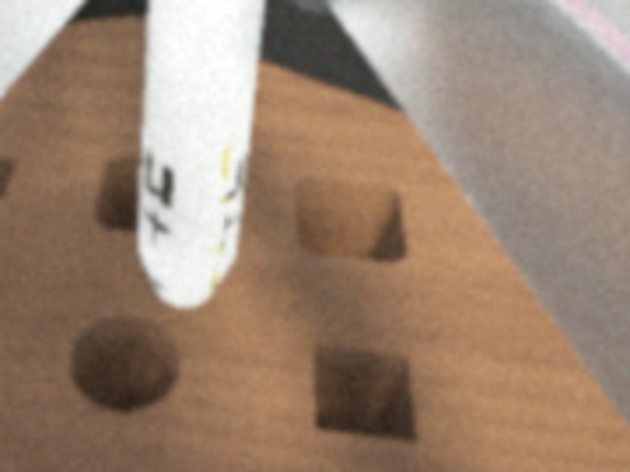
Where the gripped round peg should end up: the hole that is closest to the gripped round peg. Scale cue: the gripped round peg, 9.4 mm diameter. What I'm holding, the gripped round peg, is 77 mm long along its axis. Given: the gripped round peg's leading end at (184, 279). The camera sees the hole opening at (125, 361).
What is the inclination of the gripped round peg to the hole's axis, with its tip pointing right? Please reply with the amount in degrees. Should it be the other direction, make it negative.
0.8
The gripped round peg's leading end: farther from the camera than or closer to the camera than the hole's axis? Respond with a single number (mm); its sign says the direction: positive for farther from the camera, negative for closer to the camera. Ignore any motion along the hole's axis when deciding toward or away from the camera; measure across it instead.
4.2
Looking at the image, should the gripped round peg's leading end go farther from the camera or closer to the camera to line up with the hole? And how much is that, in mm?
4.2 mm closer
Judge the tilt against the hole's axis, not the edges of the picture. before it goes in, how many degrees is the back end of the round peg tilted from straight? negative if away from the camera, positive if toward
+6.9°
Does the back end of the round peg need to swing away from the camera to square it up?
Yes
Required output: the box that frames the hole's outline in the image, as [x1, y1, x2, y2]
[69, 316, 180, 412]
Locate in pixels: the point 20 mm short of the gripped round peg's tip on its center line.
(195, 135)
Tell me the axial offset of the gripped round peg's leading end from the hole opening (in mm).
7.1
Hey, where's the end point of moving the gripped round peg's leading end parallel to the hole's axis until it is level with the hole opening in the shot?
(179, 331)
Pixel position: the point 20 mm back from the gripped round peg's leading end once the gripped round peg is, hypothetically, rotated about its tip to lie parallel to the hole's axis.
(199, 117)
